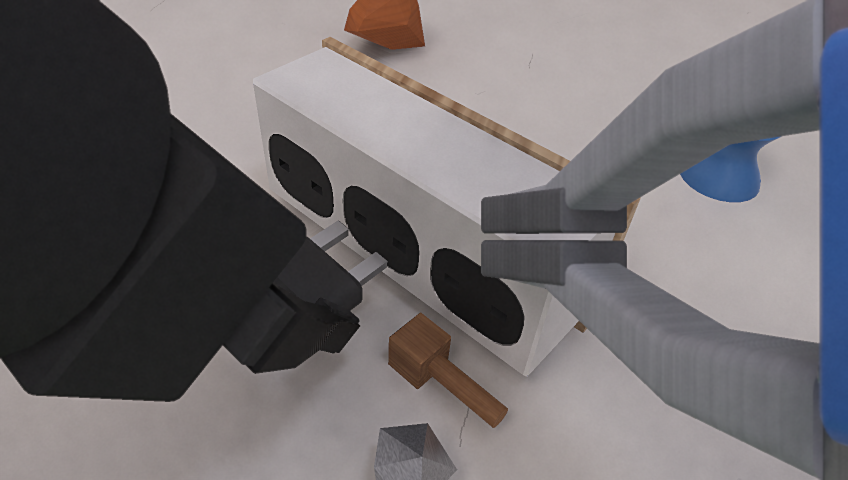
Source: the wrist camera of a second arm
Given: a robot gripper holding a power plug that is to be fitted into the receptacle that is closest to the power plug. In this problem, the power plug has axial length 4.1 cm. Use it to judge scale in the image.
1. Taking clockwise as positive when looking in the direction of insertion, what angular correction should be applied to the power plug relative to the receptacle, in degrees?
-5°

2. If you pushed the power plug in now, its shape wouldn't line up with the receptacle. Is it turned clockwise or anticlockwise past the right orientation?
It's turned clockwise past it.
